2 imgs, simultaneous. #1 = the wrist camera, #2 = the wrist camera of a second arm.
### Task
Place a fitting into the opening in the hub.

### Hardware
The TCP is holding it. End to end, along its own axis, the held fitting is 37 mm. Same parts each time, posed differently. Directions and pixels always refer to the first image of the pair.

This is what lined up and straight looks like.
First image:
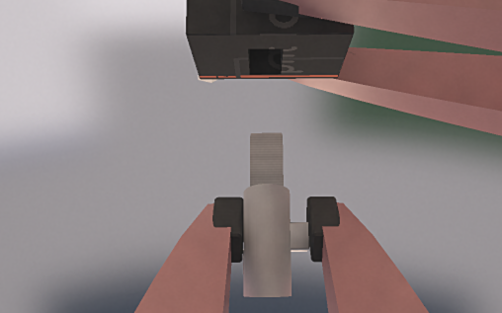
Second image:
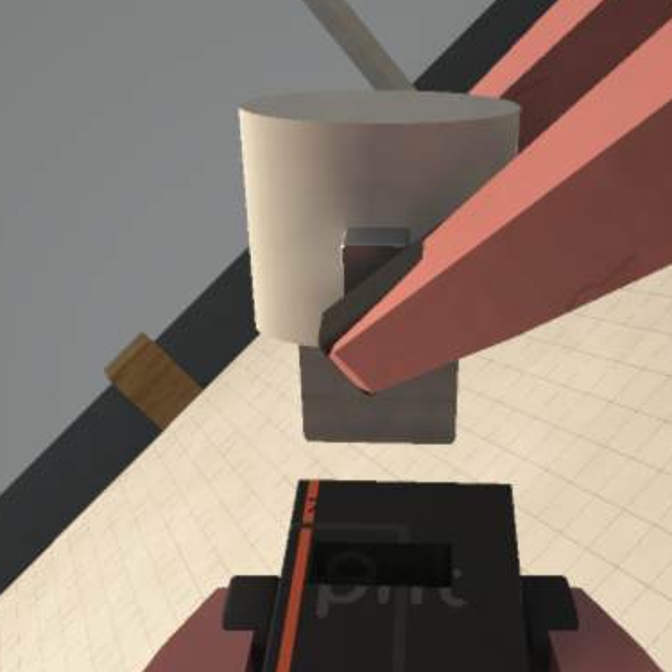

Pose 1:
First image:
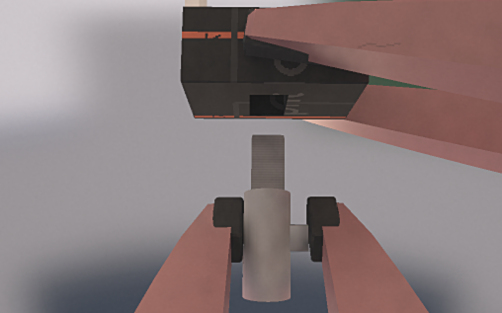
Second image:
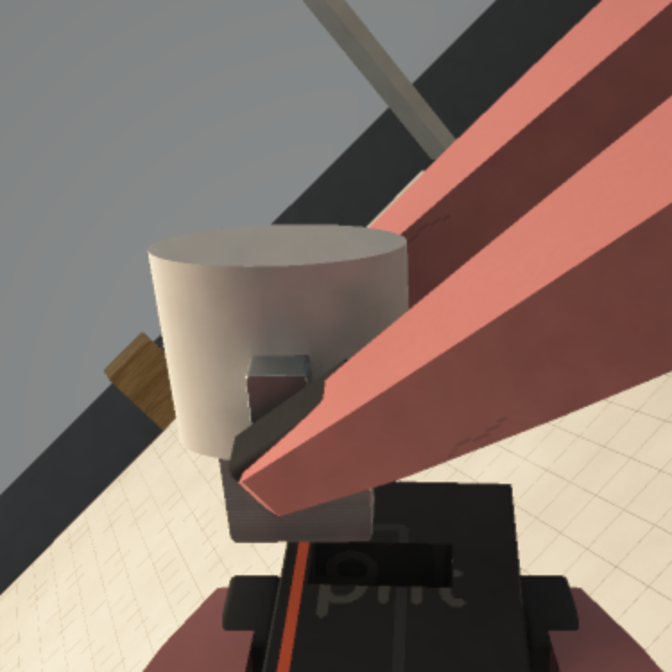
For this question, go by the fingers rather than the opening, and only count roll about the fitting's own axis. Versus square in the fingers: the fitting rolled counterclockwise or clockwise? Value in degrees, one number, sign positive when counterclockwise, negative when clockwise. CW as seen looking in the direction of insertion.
-0.4

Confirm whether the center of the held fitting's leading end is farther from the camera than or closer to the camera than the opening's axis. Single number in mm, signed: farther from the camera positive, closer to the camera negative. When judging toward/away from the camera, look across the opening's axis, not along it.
9.5

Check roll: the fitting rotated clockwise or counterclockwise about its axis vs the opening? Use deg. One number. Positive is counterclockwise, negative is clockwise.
0.9

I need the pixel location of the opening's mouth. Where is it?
(267, 105)

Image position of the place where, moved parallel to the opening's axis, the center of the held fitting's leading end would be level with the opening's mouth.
(267, 116)

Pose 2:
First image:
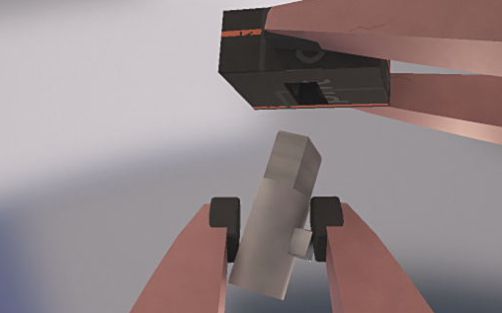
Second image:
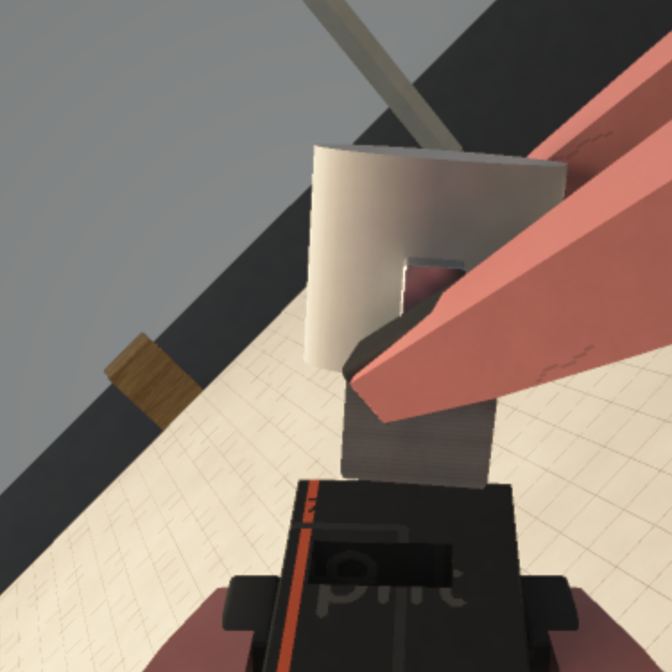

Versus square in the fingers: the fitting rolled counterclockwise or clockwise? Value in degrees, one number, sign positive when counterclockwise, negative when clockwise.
17.1

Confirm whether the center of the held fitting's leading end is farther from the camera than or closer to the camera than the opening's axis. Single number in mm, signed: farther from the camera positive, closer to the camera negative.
-3.7

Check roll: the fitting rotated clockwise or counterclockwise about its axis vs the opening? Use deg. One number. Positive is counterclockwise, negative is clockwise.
1.3

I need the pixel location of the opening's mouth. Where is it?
(307, 94)

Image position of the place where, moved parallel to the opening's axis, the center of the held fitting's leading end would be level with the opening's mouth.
(303, 89)
